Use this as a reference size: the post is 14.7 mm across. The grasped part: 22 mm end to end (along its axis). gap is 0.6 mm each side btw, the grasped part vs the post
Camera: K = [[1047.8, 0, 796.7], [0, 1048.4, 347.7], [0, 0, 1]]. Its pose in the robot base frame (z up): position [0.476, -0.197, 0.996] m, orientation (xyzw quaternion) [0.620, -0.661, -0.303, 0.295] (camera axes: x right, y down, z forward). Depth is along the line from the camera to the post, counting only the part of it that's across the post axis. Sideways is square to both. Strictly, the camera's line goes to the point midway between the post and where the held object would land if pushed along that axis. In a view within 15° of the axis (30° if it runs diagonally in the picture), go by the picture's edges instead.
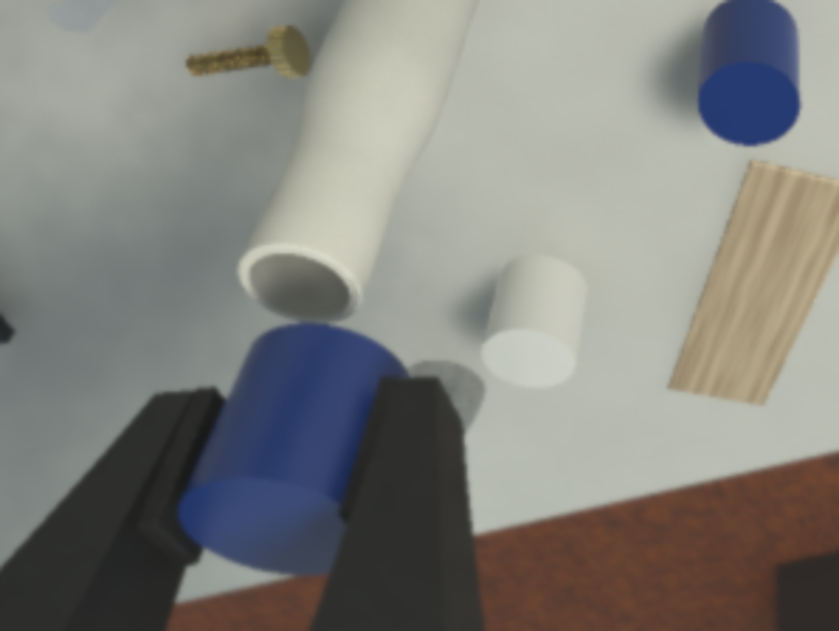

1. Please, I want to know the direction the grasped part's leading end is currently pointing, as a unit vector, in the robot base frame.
[-0.04, 0.01, -1.00]
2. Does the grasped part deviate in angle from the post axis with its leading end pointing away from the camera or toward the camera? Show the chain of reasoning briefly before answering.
If it were straight, the grasped part would be seen about 55° from end-on
It's seen about 52° from end-on
Its back end leans 55 - 52 = 3° toward the camera, so its leading end points away from the camera
=> away
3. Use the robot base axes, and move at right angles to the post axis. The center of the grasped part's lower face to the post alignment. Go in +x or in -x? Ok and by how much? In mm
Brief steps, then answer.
Move right ≈ -6.8 mm, along [-0.56, -0.83, 0.00]
Move away from the camera ≈ 2.7 mm, along [-0.83, 0.56, 0.00]
x: -6.8 × -0.56 + 2.7 × -0.83 = 1.6 mm
=> 1.6 mm +x
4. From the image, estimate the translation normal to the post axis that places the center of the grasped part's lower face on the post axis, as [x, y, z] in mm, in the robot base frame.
[1.6, 7.2, 0.0]
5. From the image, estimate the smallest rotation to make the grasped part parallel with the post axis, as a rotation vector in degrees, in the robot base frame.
[-1, -3, 0]
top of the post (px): (300, 287)
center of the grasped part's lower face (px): (332, 375)
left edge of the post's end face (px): (238, 266)
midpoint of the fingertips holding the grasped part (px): (314, 401)
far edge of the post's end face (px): (288, 320)
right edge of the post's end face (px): (359, 306)
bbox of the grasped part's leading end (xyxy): [248, 321, 413, 424]
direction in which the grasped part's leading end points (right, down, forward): [-0.02, -0.74, 0.68]
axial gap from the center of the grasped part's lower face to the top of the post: 13.4 mm
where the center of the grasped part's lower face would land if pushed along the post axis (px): (360, 293)
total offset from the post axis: 7.3 mm
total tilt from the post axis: 3 deg
